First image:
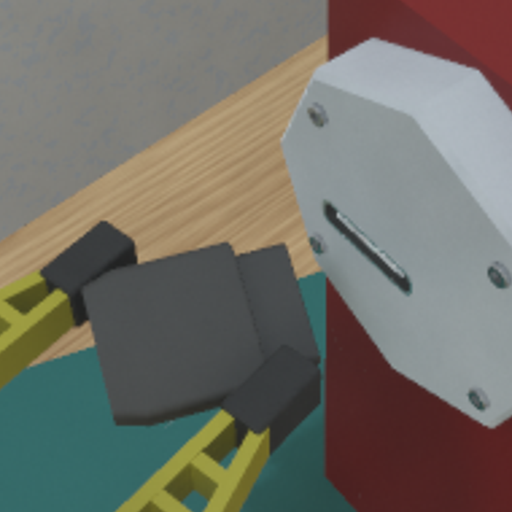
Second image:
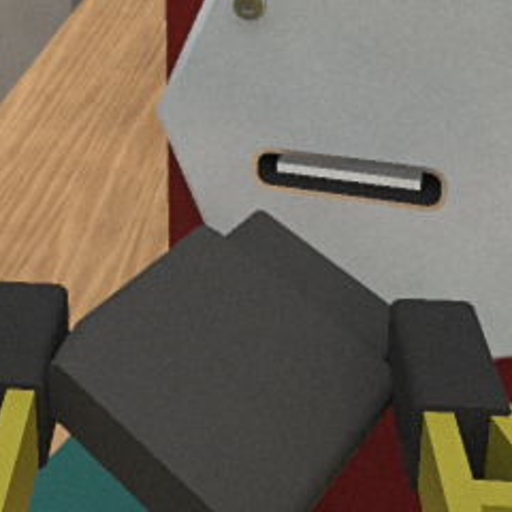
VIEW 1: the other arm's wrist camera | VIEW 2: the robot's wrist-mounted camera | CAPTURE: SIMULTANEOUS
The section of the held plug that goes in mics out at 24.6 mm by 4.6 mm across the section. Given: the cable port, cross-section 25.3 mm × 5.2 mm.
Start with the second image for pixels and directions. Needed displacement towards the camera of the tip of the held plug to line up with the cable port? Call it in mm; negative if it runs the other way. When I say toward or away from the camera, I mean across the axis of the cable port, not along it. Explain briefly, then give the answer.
The second image: tip at (329, 274), cable port at (346, 178)
The first image: tip at (302, 302), cable port at (366, 246)
Let g be the gap along the axis, d the offset away from the second image's camera, and s the offset to the right in the second image
s ≈ 0.6 mm
In the second image it looks 12.3 mm out along the axis: 0.49 g + 0.87 d = 12.3
In the first image it looks 16.0 mm out along the axis: 0.91 g + 0.39 d - 0.17 s = 16.0
Solving: g = 15.3 mm, d = 5.5 mm
=> 5.5
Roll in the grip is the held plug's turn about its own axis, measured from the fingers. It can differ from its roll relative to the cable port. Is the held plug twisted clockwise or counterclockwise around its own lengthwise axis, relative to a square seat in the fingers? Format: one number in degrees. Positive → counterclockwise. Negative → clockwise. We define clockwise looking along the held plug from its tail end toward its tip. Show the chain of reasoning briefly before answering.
Across its tip, its midline runs from (253, 216) to (413, 337)
Square in the fingers, that would run from (248, 240) to (421, 312)
So it's rolled about 19° clockwise
=> -19
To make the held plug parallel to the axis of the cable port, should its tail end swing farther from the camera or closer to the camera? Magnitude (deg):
Closer, 5°
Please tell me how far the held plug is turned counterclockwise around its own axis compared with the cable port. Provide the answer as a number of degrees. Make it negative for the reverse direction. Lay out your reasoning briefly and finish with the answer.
Across its tip, its midline runs from (253, 216) to (413, 337)
Matched to the cable port, that would run from (248, 241) to (421, 311)
So it's rolled about 20° clockwise
=> -20
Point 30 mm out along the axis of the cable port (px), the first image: (240, 325)
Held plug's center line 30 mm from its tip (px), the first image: (149, 342)
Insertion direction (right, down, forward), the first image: [0.80, -0.47, 0.38]
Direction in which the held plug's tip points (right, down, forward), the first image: [0.96, -0.24, 0.14]
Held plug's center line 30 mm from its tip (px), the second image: (192, 411)
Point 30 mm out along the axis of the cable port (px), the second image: (317, 306)
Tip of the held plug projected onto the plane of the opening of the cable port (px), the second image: (343, 212)
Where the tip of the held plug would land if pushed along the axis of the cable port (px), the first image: (364, 263)
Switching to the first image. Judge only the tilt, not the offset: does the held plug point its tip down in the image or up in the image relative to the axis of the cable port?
Down
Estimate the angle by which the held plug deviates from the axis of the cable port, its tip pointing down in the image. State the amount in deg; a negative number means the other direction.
17
